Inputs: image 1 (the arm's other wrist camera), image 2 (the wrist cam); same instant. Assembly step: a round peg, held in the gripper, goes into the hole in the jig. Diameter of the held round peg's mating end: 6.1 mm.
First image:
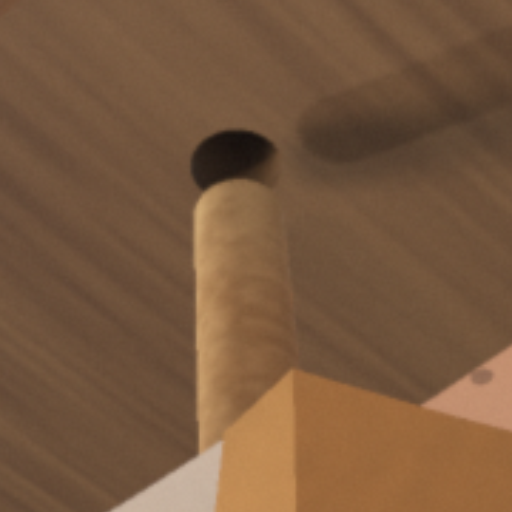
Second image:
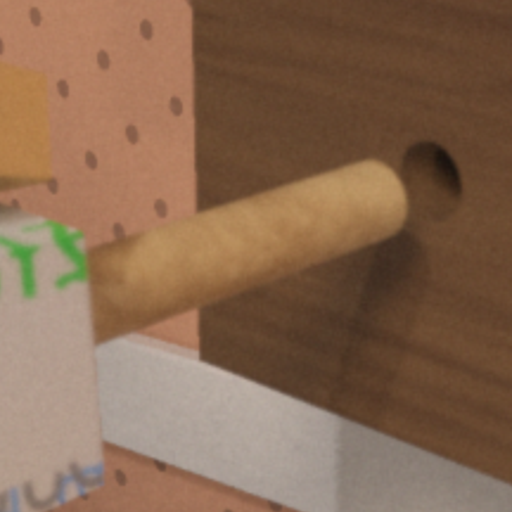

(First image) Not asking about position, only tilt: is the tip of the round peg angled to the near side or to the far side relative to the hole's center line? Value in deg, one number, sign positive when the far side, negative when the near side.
2.9
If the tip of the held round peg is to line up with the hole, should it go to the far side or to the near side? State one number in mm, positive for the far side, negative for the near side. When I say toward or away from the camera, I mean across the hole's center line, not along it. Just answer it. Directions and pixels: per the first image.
0
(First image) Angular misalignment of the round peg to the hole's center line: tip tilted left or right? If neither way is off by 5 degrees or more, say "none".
none
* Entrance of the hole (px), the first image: (236, 166)
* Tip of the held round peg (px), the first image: (239, 215)
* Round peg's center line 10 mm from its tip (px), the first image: (244, 302)
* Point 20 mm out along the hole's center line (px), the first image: (239, 350)
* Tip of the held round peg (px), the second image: (376, 198)
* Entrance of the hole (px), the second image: (430, 181)
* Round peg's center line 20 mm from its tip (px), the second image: (174, 268)
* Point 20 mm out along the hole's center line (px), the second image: (239, 231)
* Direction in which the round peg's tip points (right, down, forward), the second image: [0.58, -0.29, 0.76]
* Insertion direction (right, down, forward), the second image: [0.59, -0.24, 0.77]
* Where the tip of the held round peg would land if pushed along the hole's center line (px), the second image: (430, 184)
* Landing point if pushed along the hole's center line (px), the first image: (238, 164)
